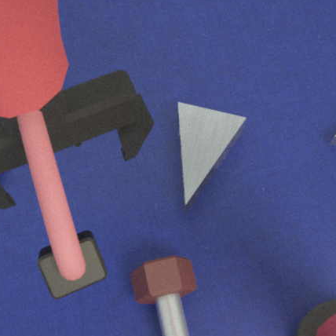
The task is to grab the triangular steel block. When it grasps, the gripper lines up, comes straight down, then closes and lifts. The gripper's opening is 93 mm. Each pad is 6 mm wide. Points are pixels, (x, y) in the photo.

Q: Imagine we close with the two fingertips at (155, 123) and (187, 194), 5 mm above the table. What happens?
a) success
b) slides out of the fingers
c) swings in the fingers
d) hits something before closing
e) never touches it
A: d
